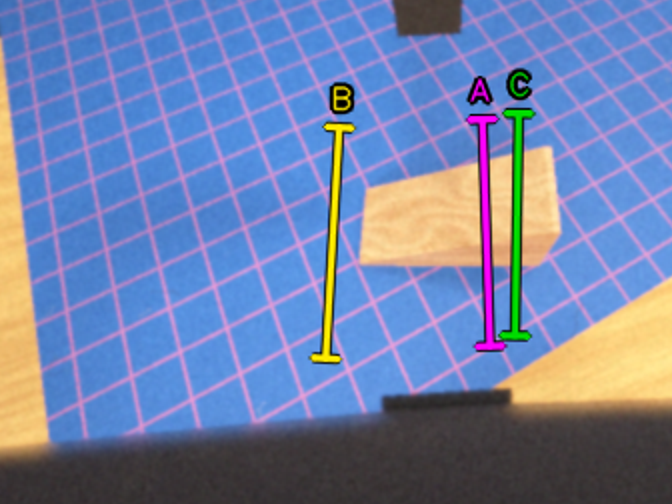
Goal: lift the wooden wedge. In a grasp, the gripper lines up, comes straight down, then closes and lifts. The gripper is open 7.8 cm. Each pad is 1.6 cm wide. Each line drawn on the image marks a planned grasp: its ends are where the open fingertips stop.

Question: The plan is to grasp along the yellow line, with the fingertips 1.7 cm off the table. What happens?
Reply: The fingers miss it, and close on air.
